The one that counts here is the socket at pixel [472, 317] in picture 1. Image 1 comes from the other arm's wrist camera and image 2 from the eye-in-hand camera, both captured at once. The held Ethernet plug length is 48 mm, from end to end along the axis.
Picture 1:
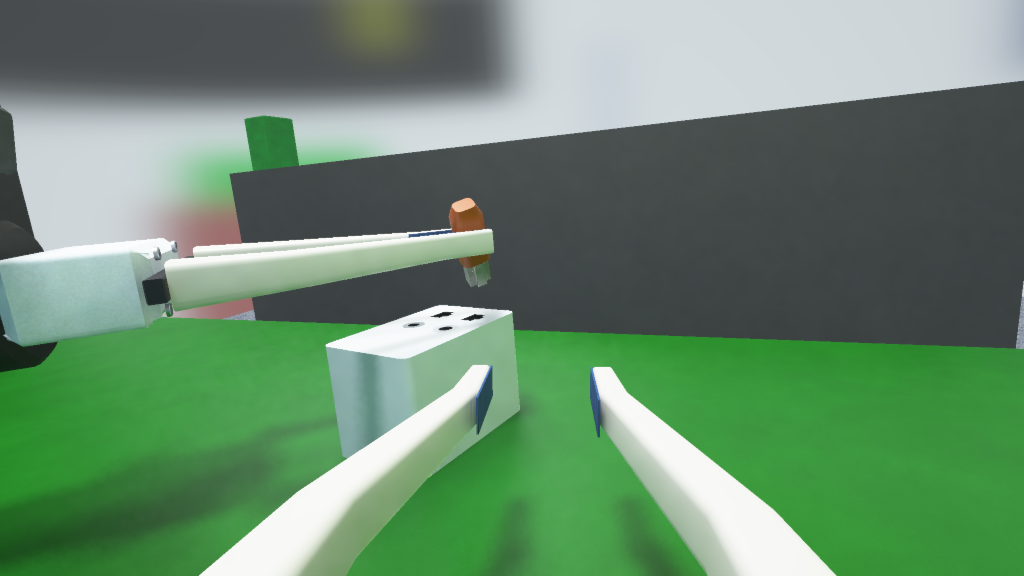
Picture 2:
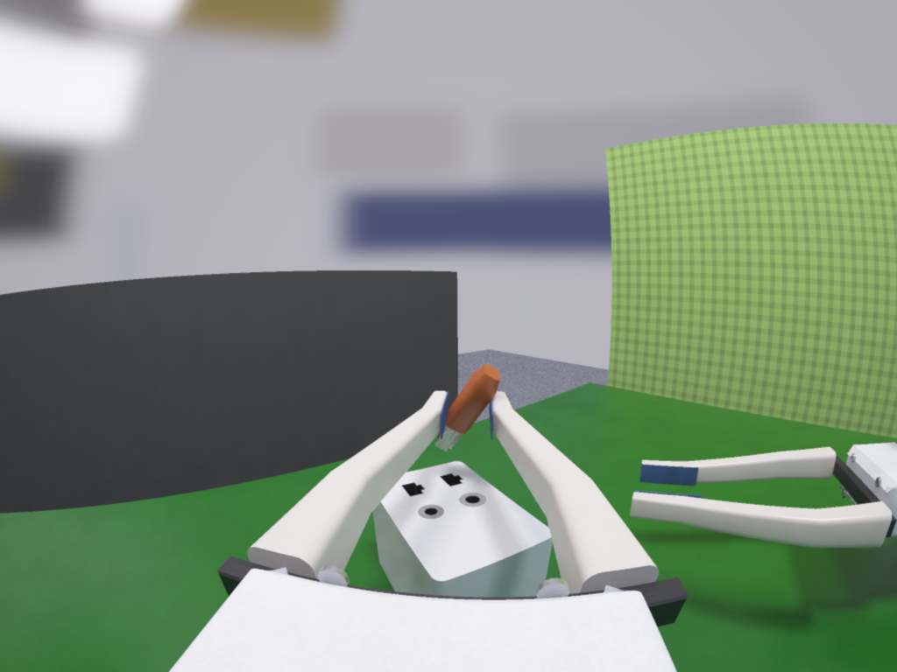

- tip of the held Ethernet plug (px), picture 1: (478, 279)
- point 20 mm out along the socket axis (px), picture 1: (469, 279)
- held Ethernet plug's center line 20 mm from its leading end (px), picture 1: (472, 251)
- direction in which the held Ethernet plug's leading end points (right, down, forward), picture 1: [0.10, 0.69, 0.71]
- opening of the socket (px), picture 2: (450, 479)
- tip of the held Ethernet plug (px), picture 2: (442, 441)
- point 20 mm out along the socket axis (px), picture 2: (450, 444)
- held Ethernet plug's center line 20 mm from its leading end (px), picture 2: (461, 415)
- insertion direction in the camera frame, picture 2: [0.01, 0.99, 0.13]
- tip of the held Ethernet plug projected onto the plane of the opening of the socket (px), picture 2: (442, 473)
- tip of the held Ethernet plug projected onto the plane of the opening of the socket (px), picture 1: (481, 313)

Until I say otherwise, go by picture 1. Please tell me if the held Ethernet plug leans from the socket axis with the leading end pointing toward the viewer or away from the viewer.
away

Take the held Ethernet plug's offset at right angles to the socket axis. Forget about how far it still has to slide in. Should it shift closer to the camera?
Yes

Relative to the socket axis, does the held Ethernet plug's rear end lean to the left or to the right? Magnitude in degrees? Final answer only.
5° left

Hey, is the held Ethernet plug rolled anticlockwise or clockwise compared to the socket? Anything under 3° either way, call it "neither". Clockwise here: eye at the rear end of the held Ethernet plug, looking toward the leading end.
clockwise

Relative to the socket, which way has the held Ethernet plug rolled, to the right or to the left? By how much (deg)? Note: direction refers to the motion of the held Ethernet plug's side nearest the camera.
32° left

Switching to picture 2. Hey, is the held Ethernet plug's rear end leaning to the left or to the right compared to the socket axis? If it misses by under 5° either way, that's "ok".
right

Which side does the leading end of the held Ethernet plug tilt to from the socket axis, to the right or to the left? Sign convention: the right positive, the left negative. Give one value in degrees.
-28
